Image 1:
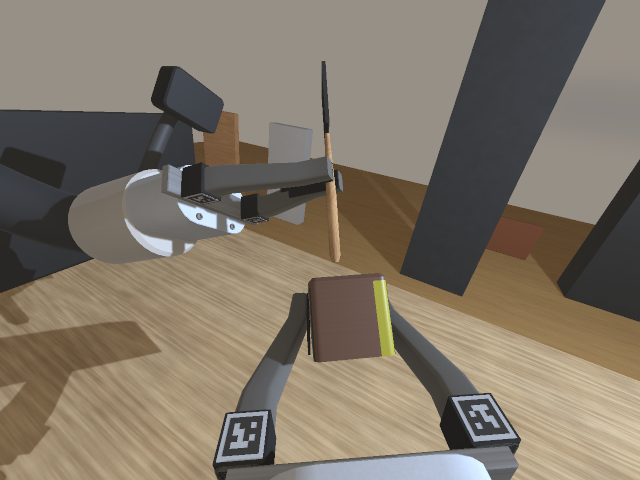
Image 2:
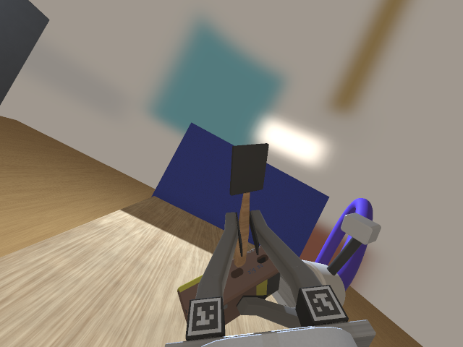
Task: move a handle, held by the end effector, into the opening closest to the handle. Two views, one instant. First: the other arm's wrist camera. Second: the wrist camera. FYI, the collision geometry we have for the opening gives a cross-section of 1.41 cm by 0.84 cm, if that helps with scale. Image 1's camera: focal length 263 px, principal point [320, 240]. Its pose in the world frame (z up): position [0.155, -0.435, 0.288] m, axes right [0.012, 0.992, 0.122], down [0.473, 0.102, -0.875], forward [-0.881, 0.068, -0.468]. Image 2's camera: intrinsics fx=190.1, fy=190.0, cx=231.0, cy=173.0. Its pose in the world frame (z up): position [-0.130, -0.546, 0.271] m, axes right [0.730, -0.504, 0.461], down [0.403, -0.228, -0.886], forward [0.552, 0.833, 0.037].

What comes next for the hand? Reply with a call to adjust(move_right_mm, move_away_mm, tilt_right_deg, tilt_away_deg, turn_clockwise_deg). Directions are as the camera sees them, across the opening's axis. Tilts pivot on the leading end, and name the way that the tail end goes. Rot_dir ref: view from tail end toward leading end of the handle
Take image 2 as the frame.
adjust(-2.9, -0.4, -6, -4, -3)
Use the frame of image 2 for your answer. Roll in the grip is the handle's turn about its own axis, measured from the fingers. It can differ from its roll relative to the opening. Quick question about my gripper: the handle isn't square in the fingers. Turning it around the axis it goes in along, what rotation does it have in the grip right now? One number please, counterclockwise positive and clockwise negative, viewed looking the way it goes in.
21.1°
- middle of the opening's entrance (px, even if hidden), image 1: [338, 281]
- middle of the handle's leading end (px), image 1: [335, 262]
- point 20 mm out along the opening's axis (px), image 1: [335, 249]
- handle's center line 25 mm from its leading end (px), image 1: [332, 222]
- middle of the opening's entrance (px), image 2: [237, 273]
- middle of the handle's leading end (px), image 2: [239, 265]
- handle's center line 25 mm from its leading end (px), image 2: [241, 246]
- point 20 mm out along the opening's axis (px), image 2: [236, 259]
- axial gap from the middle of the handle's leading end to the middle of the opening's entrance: 12 mm
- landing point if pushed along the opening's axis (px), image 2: [239, 272]
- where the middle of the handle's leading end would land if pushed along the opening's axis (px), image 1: [337, 280]
